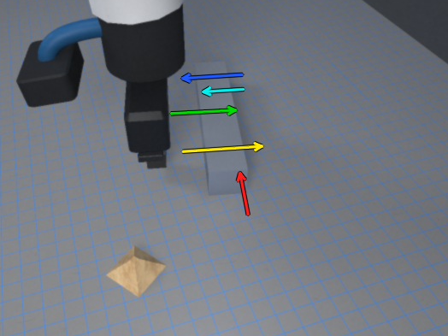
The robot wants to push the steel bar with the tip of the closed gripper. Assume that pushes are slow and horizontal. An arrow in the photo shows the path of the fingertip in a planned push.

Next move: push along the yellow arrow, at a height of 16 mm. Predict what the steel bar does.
It slides, and turns counterclockwise by about 35° (seen from above).
